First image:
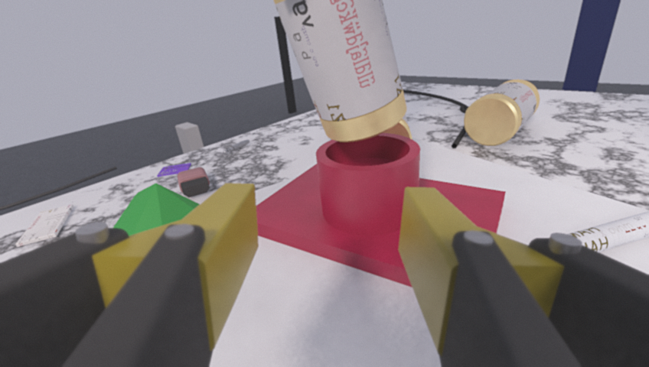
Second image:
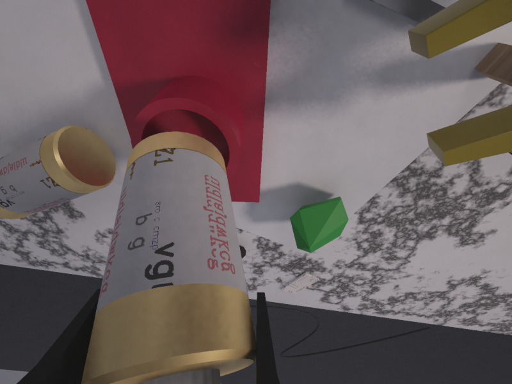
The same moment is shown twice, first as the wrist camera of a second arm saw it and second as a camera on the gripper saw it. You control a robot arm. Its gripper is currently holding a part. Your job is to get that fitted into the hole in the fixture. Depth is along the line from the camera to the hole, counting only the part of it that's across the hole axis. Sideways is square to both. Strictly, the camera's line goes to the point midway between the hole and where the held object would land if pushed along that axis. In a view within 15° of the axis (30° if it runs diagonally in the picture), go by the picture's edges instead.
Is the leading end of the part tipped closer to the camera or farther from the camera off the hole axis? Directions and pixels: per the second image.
Closer

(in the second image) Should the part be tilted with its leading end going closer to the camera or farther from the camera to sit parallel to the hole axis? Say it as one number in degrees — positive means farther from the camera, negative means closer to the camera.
2

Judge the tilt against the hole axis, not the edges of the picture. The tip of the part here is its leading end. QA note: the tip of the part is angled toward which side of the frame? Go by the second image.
Left

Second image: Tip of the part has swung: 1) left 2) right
1
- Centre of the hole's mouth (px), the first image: (366, 148)
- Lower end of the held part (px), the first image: (365, 121)
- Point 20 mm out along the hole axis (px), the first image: (365, 120)
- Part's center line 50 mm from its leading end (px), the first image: (341, 43)
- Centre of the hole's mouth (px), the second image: (186, 152)
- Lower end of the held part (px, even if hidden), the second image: (179, 168)
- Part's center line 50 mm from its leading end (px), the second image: (178, 242)
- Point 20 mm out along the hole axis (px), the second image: (178, 169)
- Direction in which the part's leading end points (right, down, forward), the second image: [-0.19, -0.74, 0.64]
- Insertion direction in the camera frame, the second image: [0.03, -0.64, 0.77]
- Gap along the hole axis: 19.0 mm
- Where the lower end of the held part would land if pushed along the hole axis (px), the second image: (186, 152)
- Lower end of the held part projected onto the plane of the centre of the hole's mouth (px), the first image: (366, 149)

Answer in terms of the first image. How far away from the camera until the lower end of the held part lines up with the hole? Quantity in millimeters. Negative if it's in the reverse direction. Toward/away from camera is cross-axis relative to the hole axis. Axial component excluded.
0.1

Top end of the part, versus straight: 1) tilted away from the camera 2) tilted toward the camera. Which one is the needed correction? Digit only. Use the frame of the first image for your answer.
1
